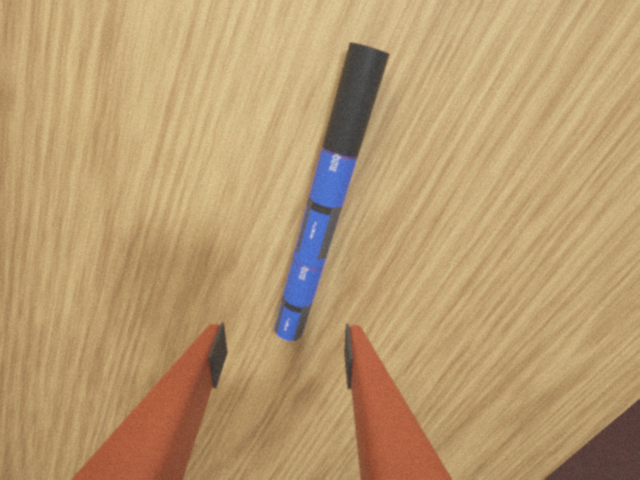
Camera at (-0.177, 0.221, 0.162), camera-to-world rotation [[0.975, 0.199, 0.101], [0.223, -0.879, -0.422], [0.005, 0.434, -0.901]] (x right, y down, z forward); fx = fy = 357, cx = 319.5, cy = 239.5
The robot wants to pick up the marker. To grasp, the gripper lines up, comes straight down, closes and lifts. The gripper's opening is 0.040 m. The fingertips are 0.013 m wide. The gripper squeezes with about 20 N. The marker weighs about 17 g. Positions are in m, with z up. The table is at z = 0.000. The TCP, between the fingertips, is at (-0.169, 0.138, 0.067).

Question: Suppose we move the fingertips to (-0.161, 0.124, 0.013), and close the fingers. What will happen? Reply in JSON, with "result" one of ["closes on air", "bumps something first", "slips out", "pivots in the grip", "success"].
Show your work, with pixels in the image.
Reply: Open fingertips: (265, 287) and (345, 288)
Their height above the table: 0.013 m
Way in: clear.
The fingers overlap it by 0.003 m from their tips.
They meet a corner or a slope.
That's too steep for friction to hold.
Answer: {"result": "slips out"}

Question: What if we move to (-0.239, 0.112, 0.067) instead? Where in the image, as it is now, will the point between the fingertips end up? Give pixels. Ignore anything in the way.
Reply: (76, 360)

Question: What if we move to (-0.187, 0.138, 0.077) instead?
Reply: (225, 350)

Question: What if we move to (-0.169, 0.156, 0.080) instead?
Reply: (293, 319)

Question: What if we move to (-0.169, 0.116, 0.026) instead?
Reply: (284, 313)

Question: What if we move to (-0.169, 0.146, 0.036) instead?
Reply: (295, 270)

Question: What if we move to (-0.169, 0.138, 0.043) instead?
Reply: (290, 296)

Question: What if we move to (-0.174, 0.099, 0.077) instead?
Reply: (251, 436)

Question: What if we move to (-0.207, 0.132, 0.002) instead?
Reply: (220, 244)
